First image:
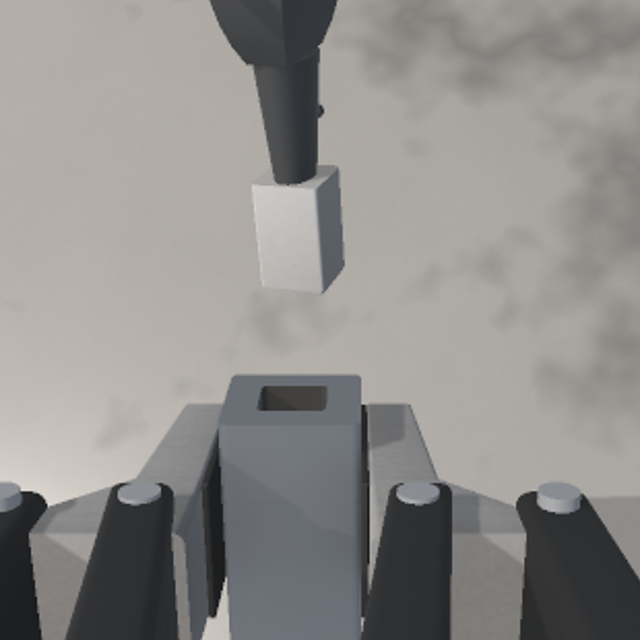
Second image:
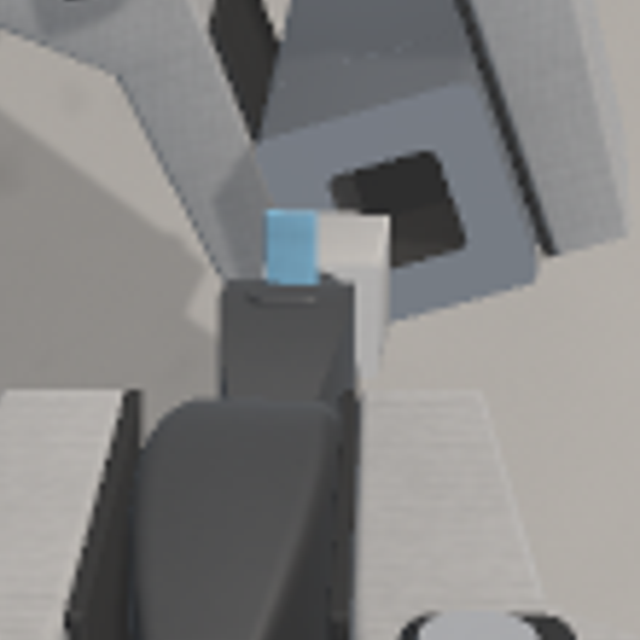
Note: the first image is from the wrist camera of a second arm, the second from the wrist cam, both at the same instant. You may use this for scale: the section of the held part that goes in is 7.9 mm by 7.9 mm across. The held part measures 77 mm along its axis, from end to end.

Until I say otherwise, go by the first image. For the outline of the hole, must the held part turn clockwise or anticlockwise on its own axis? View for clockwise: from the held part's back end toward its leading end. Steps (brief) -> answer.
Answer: Across its leading end, its midline runs from (273, 275) to (335, 281)
Matched to the hole, that would run from (271, 279) to (337, 276)
So it's rolled about 18° clockwise
So: Anticlockwise
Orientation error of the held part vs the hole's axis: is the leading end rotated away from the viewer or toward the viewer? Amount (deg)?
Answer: 9° away
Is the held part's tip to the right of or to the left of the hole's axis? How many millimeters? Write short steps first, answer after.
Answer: Leading end at (304, 278), hole at (293, 398)
Gap along the axis ≈ 17.5 mm
Pushed straight in, it lands at (306, 413)
Its miss has a component of 13.3 px to the right
Scale that way ≈ 7.78 px/mm
Offset = 13.3 / 7.78 = 1.7 mm
So: 1.7 mm right
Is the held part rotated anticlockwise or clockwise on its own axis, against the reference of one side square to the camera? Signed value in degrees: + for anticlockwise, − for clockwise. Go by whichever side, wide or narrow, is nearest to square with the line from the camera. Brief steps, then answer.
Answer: Across its leading end, its midline runs from (273, 275) to (335, 281)
Square to the camera, that would run from (271, 280) to (336, 275)
So it's rolled about 23° clockwise
So: -23
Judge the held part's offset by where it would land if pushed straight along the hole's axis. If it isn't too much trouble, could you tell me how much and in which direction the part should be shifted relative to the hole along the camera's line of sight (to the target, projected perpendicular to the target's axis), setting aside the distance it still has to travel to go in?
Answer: 5.2 mm away from the camera
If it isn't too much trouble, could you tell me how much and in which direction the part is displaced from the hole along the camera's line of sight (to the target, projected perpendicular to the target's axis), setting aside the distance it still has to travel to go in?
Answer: 5.2 mm toward the camera
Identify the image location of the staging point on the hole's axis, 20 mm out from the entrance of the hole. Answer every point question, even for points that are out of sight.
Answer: (289, 247)
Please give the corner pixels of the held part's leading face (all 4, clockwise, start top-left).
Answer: (285, 262), (345, 267), (324, 295), (261, 289)
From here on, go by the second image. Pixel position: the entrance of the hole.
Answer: (397, 213)
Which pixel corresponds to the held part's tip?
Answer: (335, 265)
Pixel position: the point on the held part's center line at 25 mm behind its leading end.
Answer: (304, 380)
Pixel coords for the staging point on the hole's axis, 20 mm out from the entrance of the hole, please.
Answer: (383, 335)
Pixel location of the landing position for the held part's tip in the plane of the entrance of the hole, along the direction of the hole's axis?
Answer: (351, 162)
